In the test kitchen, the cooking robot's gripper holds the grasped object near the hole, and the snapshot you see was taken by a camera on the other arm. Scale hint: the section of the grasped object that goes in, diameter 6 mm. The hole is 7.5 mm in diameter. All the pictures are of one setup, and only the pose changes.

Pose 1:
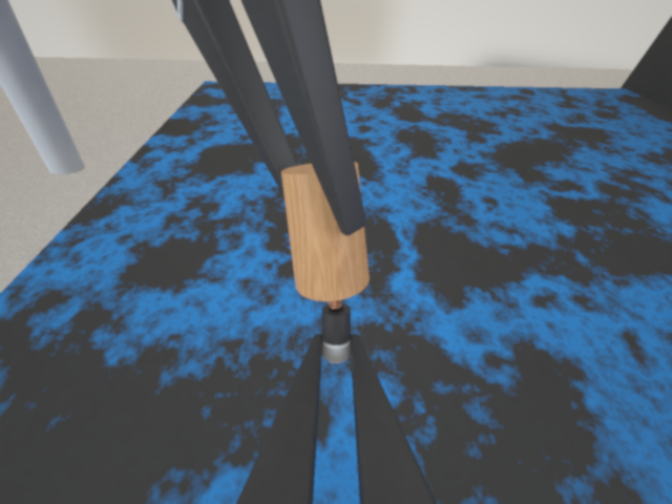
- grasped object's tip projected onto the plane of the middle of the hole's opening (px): [335, 307]
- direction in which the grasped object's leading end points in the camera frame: [0.09, 0.91, 0.40]

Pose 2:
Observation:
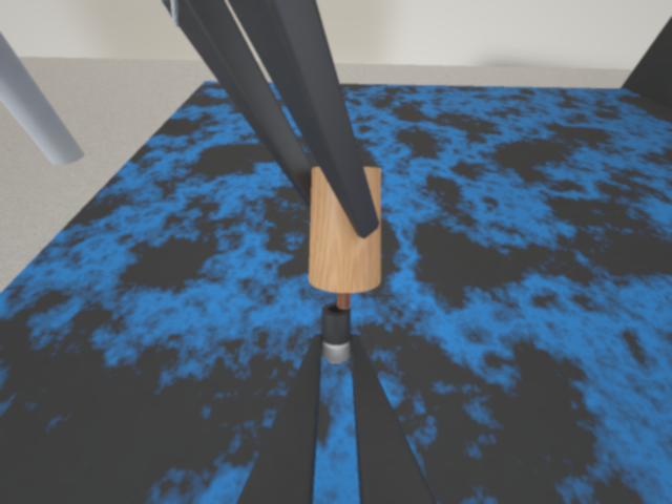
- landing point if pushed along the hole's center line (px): [344, 306]
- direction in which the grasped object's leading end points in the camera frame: [-0.01, 0.97, 0.23]

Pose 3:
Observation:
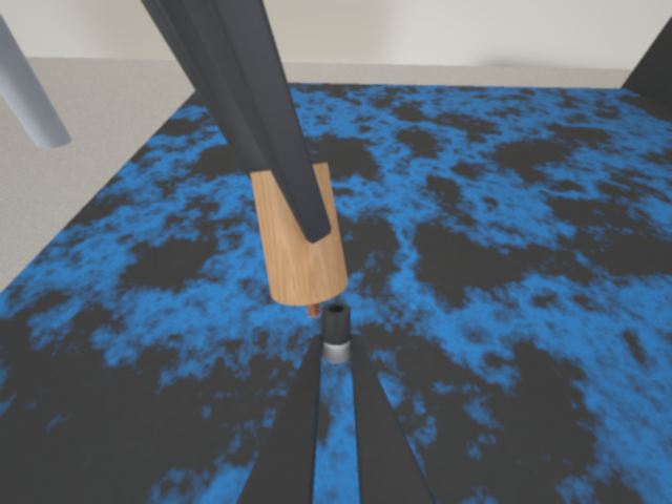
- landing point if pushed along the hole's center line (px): [314, 314]
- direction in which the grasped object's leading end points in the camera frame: [0.13, 0.95, 0.30]

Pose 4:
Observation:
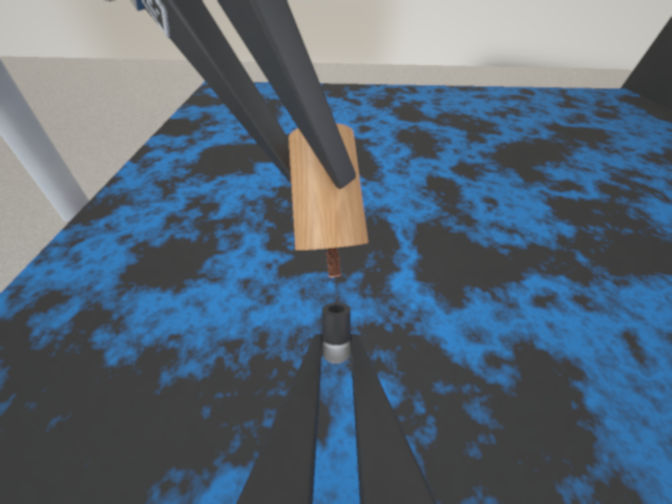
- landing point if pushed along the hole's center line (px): [334, 307]
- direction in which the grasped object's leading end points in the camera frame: [0.10, 0.99, 0.05]

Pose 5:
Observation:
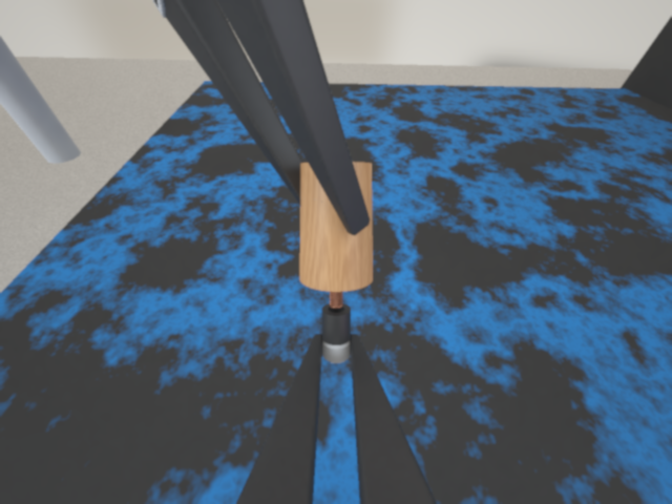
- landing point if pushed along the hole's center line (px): [336, 308]
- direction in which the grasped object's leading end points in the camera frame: [0.00, 0.97, 0.24]

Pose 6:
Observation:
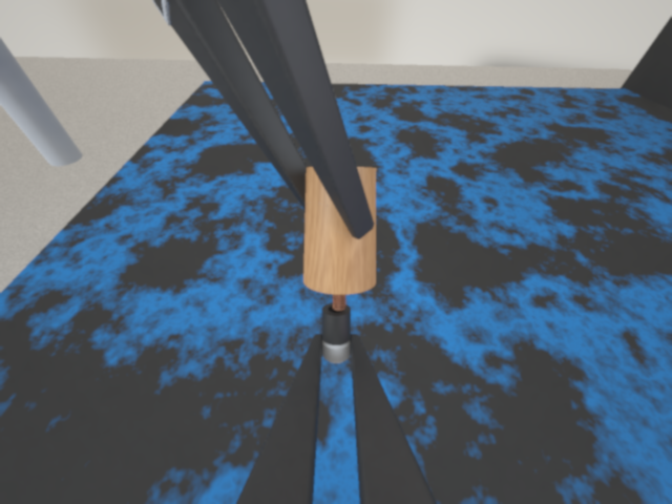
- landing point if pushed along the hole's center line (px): [339, 308]
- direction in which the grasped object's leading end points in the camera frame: [-0.01, 0.97, 0.24]

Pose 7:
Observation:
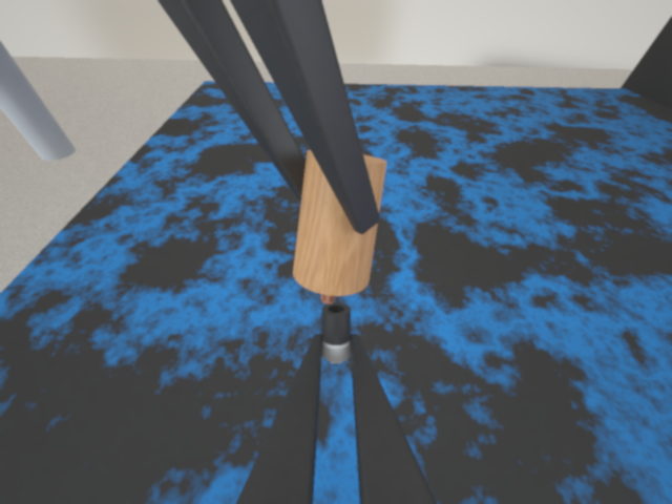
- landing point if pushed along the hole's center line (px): [327, 310]
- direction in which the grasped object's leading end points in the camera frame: [-0.12, 0.90, 0.41]
